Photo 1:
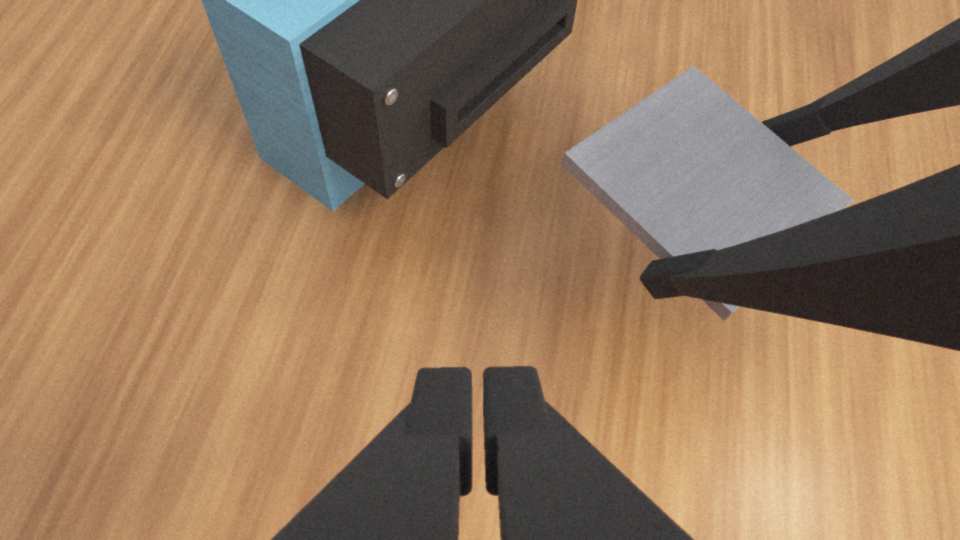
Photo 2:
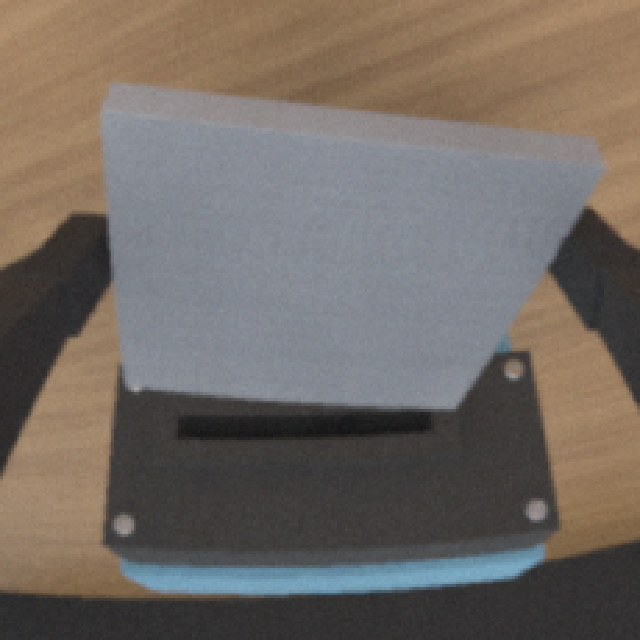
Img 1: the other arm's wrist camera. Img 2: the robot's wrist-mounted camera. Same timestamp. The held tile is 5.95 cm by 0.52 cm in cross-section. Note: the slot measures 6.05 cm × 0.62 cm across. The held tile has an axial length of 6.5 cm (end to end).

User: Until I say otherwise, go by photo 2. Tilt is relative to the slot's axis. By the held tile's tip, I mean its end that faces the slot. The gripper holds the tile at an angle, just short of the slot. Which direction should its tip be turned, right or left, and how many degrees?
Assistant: Right, 11 degrees
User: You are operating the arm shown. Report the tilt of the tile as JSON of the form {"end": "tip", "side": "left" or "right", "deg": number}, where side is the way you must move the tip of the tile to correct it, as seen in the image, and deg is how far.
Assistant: {"end": "tip", "side": "right", "deg": 11}
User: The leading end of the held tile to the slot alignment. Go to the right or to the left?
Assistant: Right
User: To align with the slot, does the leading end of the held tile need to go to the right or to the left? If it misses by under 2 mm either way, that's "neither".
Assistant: neither
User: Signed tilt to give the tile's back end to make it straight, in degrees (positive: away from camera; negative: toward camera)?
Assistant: -4°
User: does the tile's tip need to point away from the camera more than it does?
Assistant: yes
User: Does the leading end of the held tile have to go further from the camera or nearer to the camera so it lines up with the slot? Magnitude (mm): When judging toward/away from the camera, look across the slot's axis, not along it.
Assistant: Further, 8.0 mm
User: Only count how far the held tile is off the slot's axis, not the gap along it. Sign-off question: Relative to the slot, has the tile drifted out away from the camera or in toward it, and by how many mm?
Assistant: In toward the camera, 8.0 mm
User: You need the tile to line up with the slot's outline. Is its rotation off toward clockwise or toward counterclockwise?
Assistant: It's off toward clockwise.
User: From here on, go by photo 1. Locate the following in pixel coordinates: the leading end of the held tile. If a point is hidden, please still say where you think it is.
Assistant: (629, 112)
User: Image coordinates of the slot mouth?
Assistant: (514, 67)
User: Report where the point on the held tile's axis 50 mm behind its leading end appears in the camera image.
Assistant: (752, 222)
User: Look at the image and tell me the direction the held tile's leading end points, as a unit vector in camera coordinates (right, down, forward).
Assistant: [-0.65, -0.70, 0.28]
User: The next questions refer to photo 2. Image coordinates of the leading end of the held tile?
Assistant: (293, 389)
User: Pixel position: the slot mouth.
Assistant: (304, 425)
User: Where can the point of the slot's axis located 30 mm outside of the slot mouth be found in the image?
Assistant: (299, 377)
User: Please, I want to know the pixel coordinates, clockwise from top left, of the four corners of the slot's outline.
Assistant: (178, 414), (431, 407), (434, 431), (176, 438)
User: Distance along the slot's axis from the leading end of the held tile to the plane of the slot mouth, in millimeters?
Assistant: 43.5 mm
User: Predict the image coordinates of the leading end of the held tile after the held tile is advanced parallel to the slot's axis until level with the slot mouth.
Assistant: (303, 457)
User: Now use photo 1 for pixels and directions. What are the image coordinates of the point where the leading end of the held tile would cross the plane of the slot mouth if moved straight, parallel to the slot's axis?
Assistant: (517, 48)
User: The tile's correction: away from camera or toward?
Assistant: Away from the camera.
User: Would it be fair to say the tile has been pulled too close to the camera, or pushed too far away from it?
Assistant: pulled
